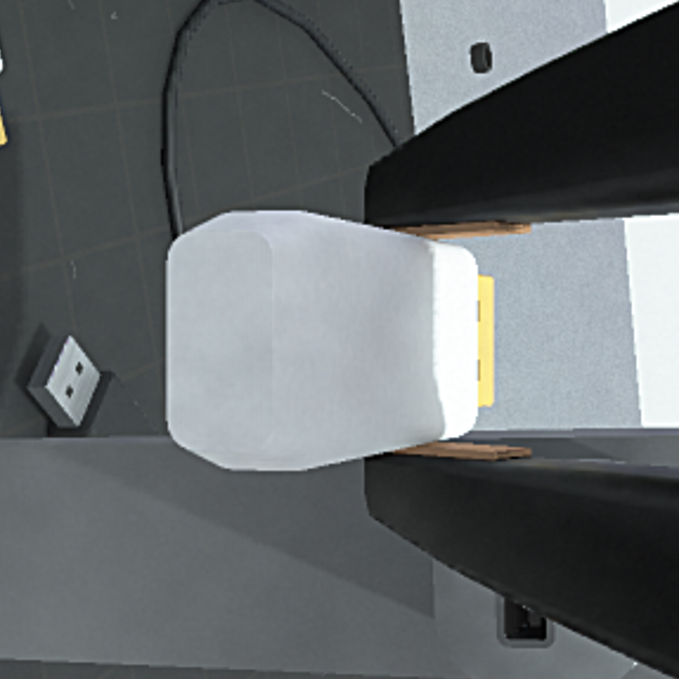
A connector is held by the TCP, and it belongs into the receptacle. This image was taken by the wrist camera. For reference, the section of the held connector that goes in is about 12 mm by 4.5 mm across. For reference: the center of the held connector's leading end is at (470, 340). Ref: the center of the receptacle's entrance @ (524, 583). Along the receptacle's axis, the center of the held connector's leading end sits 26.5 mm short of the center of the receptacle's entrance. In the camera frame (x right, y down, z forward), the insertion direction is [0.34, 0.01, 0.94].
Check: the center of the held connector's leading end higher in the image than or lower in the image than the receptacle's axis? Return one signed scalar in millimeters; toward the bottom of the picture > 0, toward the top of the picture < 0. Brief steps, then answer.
Tip at (470, 340), receptacle at (524, 583)
Gap along the axis ≈ 26.5 mm
Pushed straight in, it lands at (547, 343)
Its miss has a component of 227.6 px toward the top of the picture
Scale that way ≈ 9.05 px/mm
Offset = 227.6 / 9.05 = 25.1 mm
=> -25.1
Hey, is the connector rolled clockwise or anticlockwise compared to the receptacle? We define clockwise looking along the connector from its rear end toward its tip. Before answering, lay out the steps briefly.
Across its tip, its midline runs from (470, 276) to (470, 404)
Matched to the receptacle, that would run from (468, 276) to (472, 404)
So it's rolled about 2° clockwise
=> clockwise
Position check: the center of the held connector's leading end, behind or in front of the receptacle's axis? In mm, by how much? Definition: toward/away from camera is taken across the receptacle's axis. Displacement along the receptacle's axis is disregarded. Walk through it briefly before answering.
Tip at (470, 340), receptacle at (524, 583)
Gap along the axis ≈ 26.5 mm
Pushed straight in, it lands at (547, 343)
Its miss has a component of 83.3 px toward the viewer
Scale that way ≈ 8.63 px/mm
Offset = 83.3 / 8.63 = 9.7 mm
=> in front, 9.7 mm
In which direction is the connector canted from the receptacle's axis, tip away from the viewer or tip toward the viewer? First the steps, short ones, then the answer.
If it were straight, the connector would be seen about 19° from end-on
It's seen about 17° from end-on
Its rear end leans 19 - 17 = 2° toward the viewer, so its tip points away from the viewer
=> away
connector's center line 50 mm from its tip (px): (232, 340)
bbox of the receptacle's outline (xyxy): [500, 527, 547, 640]
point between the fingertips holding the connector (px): (378, 340)
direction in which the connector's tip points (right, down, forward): [0.30, 0.00, 0.95]
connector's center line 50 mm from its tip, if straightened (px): (202, 332)
